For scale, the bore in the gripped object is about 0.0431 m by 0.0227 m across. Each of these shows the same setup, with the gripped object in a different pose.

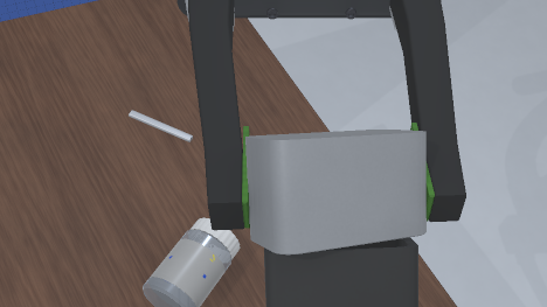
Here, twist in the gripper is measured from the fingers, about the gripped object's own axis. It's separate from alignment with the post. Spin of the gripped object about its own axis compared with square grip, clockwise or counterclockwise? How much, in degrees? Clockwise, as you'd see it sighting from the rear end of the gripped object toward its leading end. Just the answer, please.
counterclockwise, 22 degrees
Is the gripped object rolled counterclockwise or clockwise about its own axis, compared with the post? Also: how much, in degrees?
counterclockwise, 22 degrees
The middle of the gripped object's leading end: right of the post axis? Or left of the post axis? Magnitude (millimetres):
right, 0.1 mm
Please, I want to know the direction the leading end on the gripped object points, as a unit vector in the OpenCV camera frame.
[0.03, 0.99, 0.15]

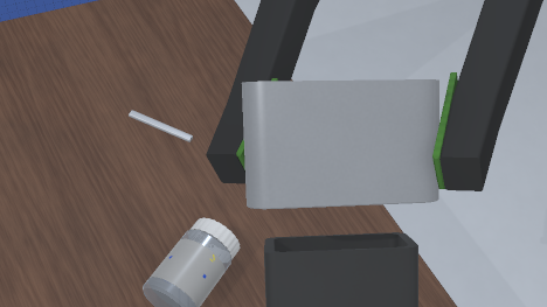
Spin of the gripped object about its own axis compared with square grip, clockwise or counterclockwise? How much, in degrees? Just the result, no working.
counterclockwise, 28 degrees
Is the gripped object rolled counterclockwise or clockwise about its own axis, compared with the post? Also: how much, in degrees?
counterclockwise, 2 degrees
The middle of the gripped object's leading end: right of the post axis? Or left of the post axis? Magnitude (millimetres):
right, 0.5 mm
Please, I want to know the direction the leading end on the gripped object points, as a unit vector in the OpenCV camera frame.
[0.02, 0.99, 0.13]

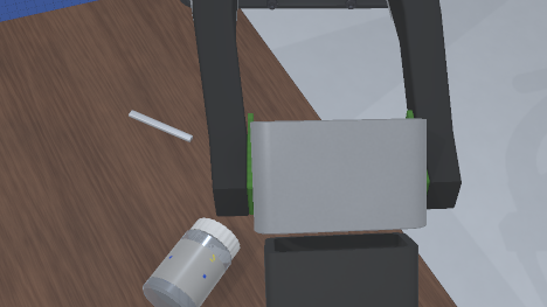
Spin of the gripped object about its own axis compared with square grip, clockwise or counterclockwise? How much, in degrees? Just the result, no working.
0 degrees
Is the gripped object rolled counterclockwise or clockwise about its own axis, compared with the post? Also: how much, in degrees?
0 degrees
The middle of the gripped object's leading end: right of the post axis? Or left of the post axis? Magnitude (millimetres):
0.0 mm
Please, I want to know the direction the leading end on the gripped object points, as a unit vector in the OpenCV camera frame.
[0.02, 0.99, 0.13]

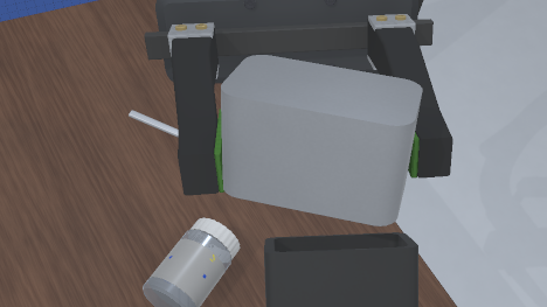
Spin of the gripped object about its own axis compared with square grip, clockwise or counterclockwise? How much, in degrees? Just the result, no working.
clockwise, 19 degrees
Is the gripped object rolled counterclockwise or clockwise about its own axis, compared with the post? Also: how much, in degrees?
clockwise, 17 degrees
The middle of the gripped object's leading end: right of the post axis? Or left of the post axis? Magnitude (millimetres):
left, 5.9 mm
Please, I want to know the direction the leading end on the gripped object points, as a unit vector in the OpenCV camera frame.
[-0.10, 0.81, 0.57]

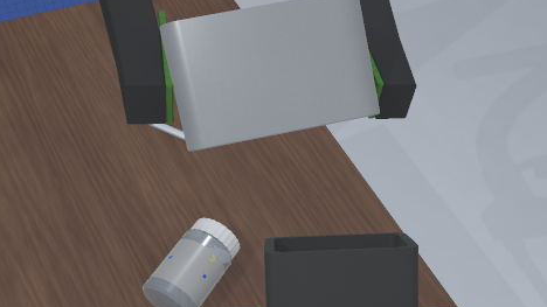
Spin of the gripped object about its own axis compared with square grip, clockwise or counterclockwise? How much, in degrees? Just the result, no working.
clockwise, 12 degrees
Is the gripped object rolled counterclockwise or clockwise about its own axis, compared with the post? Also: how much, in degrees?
0 degrees
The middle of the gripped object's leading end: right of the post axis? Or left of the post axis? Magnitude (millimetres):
left, 13.8 mm
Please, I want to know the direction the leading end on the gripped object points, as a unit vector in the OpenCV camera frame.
[0.19, 0.97, 0.14]

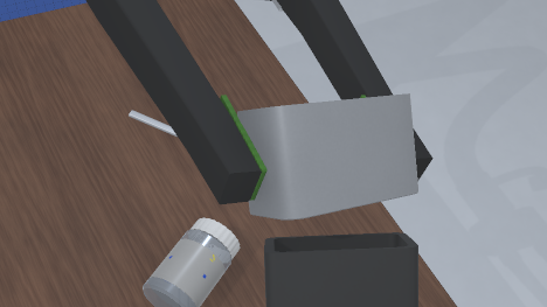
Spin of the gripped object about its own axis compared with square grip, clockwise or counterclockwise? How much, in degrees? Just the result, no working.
0 degrees
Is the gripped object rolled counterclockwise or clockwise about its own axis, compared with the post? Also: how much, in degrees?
counterclockwise, 30 degrees
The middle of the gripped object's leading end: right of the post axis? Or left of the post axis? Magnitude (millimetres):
left, 0.6 mm
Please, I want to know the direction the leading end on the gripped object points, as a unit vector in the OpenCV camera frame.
[0.10, 0.98, 0.14]

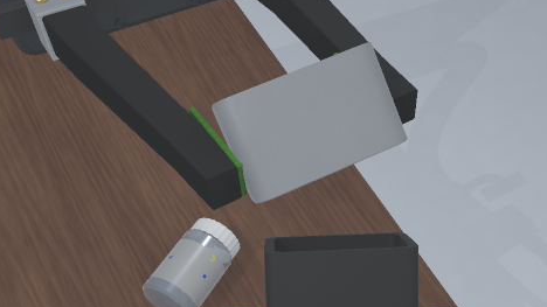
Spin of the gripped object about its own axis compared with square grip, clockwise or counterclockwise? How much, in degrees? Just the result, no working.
clockwise, 14 degrees
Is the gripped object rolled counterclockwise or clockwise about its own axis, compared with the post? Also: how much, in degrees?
counterclockwise, 7 degrees
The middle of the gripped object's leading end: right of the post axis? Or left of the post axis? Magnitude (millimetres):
left, 3.0 mm
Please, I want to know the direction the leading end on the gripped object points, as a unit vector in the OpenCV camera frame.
[0.37, 0.91, 0.16]

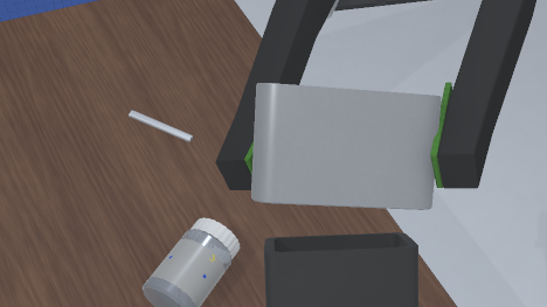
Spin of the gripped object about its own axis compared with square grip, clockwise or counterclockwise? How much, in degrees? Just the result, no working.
counterclockwise, 28 degrees
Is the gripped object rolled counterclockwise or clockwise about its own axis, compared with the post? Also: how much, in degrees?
counterclockwise, 3 degrees
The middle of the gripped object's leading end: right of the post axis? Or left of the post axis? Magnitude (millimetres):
right, 0.2 mm
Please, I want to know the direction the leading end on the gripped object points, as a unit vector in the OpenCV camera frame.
[-0.07, 0.99, 0.13]
